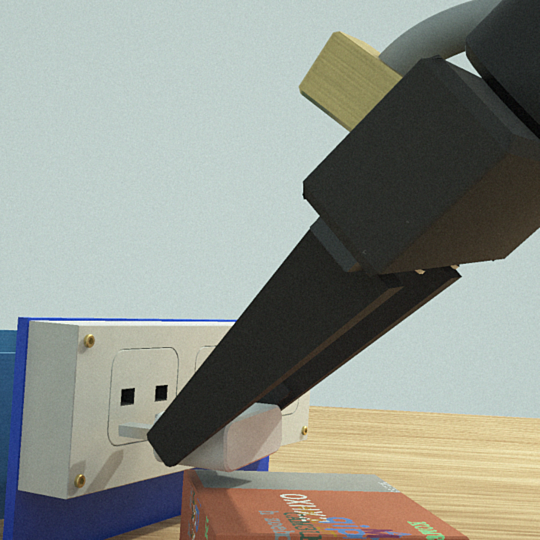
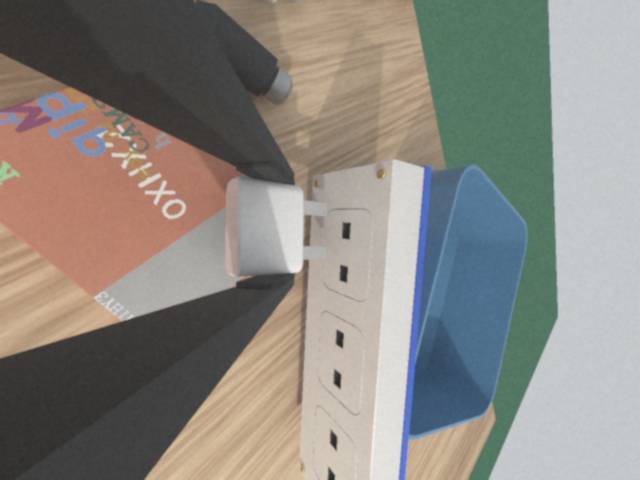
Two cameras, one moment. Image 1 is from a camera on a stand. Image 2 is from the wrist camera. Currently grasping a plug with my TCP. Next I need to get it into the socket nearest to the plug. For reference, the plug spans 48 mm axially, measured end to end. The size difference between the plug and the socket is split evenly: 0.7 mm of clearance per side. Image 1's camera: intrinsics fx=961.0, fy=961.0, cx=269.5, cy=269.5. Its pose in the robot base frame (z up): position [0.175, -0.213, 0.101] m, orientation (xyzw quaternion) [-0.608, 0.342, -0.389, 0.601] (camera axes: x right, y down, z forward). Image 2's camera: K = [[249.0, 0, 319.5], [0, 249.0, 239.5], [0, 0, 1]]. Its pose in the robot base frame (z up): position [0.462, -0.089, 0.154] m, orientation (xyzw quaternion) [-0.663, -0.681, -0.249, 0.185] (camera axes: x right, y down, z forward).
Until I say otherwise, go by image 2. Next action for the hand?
Roll the plug 5.3° clockwise, as seen from its back end. Shift the plug 11.1 mm down in the image and 8.0 mm towards the camera. Then guide it straight in.
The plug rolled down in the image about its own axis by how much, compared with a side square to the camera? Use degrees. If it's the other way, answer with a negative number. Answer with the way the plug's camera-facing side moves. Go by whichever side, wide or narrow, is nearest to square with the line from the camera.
-3.2
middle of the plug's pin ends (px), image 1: (141, 423)
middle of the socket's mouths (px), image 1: (145, 394)
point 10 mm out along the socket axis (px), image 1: (167, 397)
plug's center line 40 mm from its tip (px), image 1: (235, 434)
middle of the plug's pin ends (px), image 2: (325, 231)
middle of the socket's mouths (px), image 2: (344, 252)
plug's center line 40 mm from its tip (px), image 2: (250, 227)
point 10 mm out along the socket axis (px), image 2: (329, 253)
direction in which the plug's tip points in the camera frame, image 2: [0.80, 0.01, 0.60]
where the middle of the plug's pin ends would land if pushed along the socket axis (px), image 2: (334, 231)
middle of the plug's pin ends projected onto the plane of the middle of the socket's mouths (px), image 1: (127, 421)
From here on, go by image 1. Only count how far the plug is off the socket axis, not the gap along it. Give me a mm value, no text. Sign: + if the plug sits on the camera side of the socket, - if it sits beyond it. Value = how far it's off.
8.7
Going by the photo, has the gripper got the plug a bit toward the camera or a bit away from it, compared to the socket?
A bit toward the camera, 8.7 mm.
